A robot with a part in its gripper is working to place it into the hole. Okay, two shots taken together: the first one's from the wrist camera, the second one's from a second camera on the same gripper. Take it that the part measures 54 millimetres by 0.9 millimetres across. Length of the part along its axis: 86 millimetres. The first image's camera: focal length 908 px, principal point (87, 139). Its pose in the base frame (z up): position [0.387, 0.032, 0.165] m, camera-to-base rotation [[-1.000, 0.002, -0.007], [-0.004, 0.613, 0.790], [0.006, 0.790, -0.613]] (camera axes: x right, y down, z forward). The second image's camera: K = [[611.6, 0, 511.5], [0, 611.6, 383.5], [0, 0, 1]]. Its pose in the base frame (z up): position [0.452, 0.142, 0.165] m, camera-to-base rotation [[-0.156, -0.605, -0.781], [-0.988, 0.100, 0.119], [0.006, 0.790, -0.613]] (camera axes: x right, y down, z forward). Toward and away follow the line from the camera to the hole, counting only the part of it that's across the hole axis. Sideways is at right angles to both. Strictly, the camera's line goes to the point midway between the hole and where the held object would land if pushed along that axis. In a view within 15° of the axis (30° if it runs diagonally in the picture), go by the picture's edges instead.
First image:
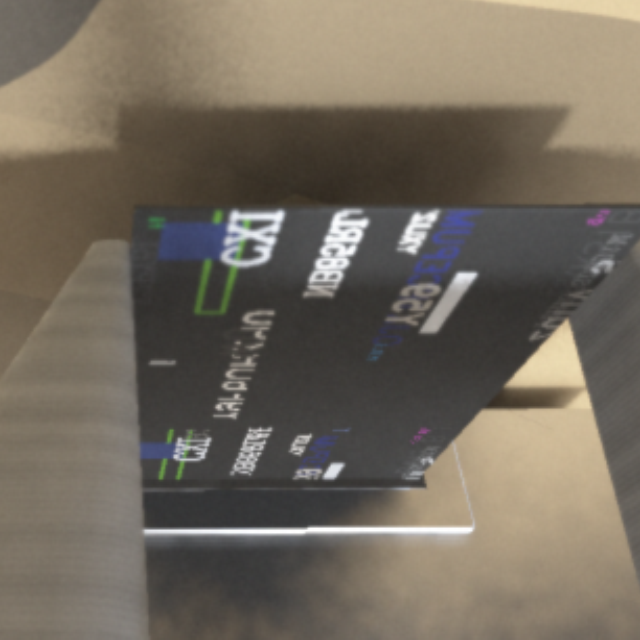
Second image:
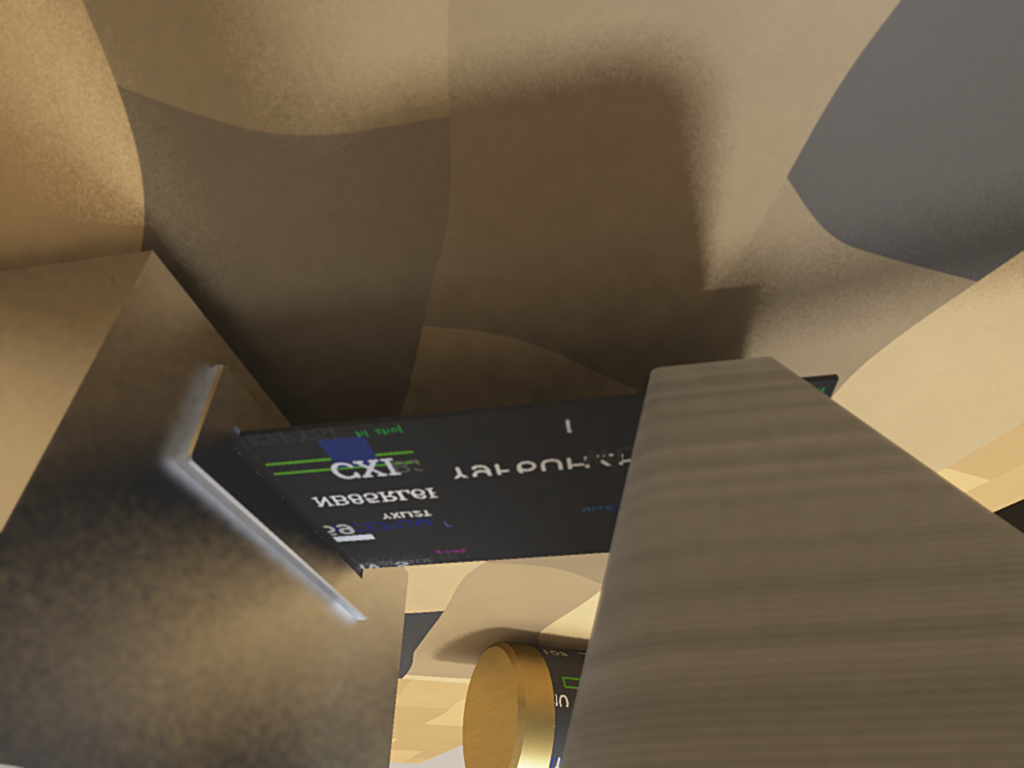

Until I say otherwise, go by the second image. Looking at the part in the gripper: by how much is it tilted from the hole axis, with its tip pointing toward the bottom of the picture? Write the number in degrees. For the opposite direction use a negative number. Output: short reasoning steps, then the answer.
Tip at (311, 512)
50 mm back along its center line: (582, 491)
If it were straight, that would be at (582, 491)
The difference has a component of 0.2 px toward the bottom of the picture
At about 5.8 px/mm, that's 0.2 / 5.8 = 0.0 mm
Its rear end leans asin(0.0 / 50) = 0° that way
Final answer: 0
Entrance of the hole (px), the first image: (265, 480)
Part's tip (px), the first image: (265, 476)
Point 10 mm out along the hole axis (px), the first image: (275, 462)
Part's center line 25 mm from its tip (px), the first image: (290, 425)
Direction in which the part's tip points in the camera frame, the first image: [-0.01, 0.61, 0.79]
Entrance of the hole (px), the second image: (310, 516)
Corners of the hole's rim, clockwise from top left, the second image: (235, 428), (363, 566), (361, 576), (231, 442)
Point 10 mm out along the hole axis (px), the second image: (362, 512)
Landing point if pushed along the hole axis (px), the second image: (310, 512)
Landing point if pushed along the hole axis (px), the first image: (264, 477)
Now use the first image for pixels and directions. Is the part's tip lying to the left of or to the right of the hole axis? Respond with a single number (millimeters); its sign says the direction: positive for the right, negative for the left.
-0.4
